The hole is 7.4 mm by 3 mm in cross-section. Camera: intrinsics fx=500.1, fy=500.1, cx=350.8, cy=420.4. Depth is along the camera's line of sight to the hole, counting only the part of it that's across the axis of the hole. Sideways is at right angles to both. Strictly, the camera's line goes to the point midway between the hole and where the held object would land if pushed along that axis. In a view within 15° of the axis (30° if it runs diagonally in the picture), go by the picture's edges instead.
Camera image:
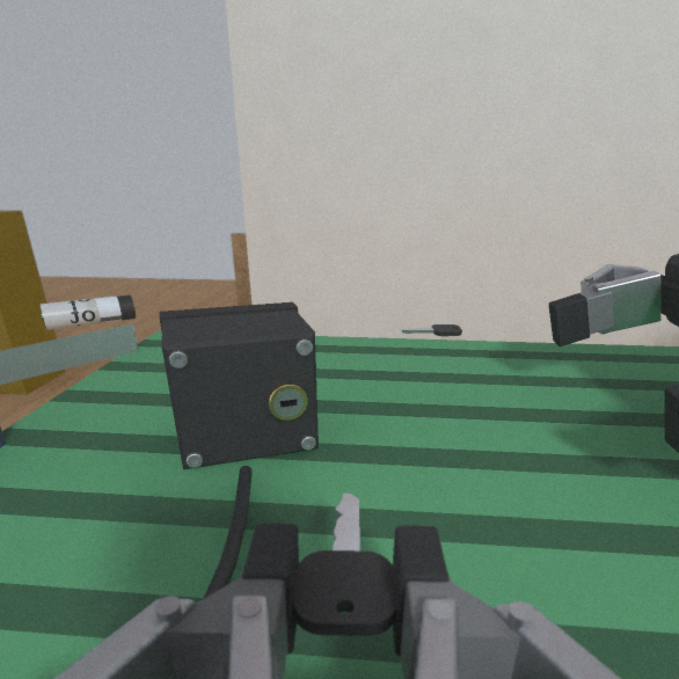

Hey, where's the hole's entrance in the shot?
(288, 403)
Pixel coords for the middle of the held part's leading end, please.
(347, 496)
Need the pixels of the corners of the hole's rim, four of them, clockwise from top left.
(279, 401), (296, 399), (297, 405), (280, 407)
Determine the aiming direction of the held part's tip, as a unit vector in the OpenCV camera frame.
[0.00, -0.44, 0.90]
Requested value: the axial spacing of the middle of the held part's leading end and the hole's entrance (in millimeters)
77.8 mm
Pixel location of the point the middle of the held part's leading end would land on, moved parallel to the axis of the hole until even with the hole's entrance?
(293, 397)
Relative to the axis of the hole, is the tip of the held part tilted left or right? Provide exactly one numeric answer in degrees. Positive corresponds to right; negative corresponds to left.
+16.6
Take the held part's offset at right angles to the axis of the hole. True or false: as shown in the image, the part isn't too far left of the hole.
True
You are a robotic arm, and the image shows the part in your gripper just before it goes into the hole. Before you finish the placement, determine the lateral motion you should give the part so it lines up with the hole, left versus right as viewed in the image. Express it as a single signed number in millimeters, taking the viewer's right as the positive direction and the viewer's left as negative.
-2.9 mm
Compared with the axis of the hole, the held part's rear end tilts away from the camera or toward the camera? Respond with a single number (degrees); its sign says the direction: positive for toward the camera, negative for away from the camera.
+7.3
